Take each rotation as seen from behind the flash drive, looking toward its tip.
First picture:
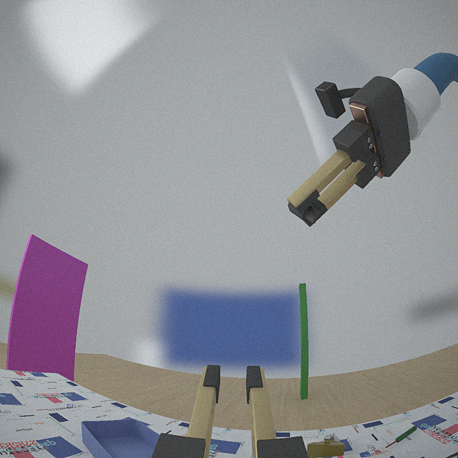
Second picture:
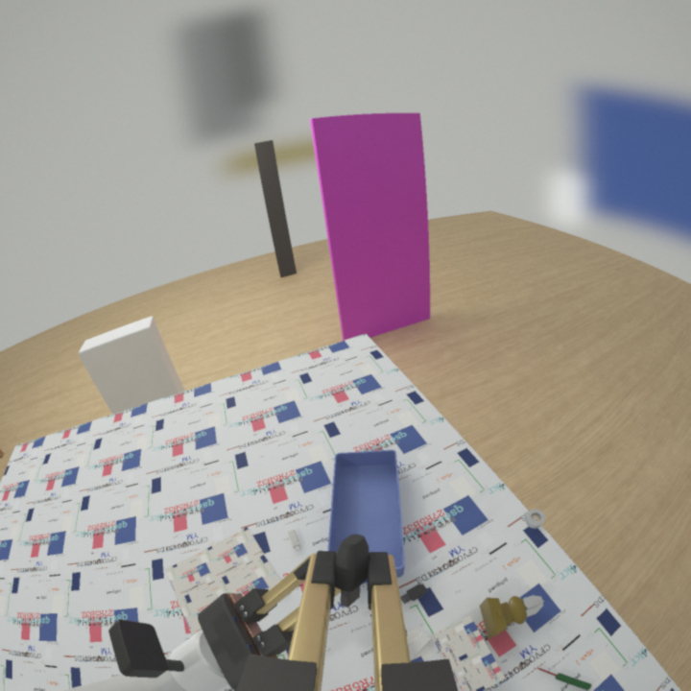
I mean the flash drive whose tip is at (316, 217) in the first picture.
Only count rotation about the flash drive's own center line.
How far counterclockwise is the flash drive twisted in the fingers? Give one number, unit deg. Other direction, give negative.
-30

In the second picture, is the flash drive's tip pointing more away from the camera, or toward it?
away
